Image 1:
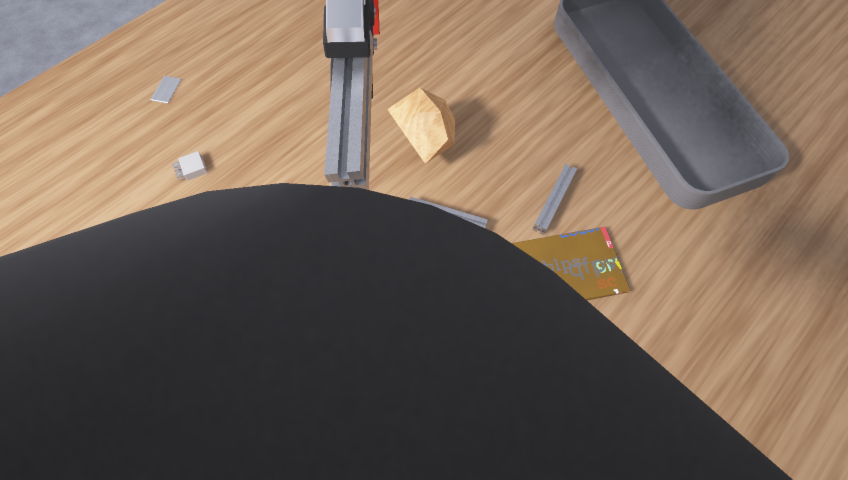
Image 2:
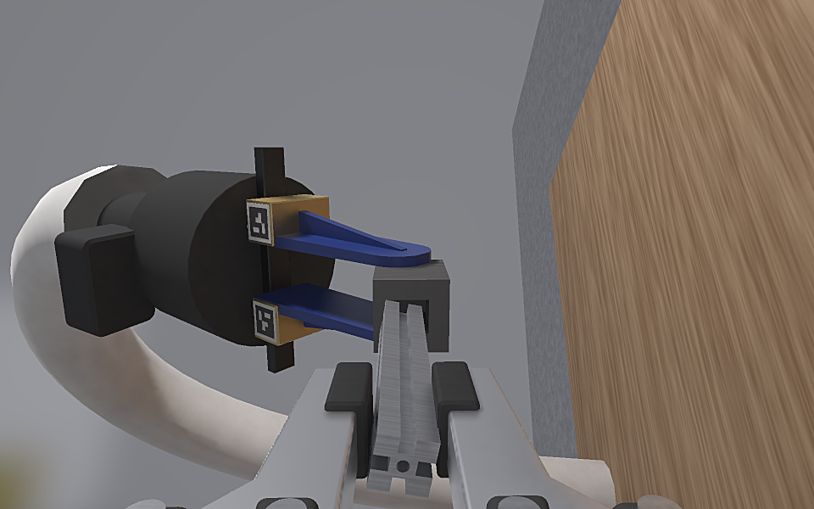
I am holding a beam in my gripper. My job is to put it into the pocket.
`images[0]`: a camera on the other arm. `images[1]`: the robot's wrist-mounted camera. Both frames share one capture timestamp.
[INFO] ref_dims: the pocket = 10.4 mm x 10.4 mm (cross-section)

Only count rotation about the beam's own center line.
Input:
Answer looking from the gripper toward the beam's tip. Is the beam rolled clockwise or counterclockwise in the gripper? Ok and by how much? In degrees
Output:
clockwise, 11 degrees
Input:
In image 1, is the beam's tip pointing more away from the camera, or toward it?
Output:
toward
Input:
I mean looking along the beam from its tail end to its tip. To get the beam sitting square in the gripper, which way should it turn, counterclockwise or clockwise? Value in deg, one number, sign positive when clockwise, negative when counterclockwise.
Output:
-11
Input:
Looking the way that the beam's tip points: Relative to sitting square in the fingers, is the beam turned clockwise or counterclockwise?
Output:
clockwise
